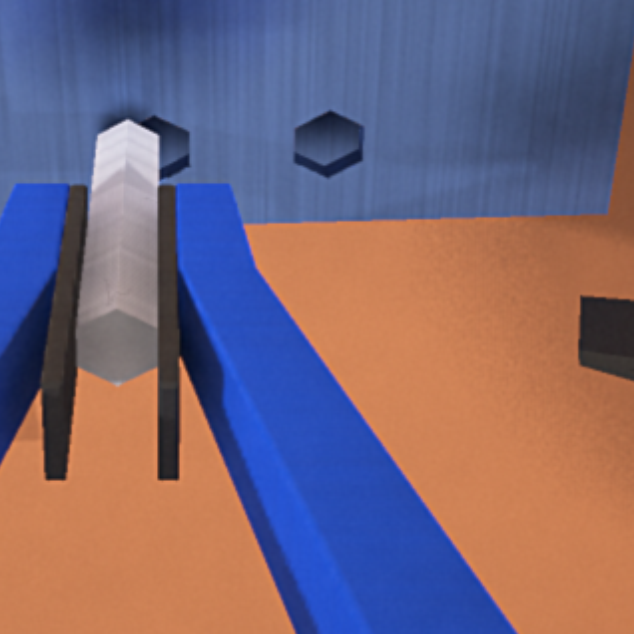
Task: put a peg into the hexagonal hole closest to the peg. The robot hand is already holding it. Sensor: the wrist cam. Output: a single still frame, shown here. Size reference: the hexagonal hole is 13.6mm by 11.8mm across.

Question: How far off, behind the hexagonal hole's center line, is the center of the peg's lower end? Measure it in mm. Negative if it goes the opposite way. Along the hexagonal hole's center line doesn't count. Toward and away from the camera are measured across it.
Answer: -1.7
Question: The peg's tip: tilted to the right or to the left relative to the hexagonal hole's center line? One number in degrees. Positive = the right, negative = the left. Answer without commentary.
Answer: 0
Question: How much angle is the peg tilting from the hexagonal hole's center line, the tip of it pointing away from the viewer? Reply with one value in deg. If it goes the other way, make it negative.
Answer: +4
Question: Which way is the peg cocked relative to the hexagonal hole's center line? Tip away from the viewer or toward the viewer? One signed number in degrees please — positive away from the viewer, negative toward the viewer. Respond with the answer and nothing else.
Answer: +4
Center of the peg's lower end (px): (128, 150)
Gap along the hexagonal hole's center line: 2.9 mm
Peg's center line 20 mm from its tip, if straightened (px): (125, 223)
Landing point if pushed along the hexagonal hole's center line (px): (128, 141)
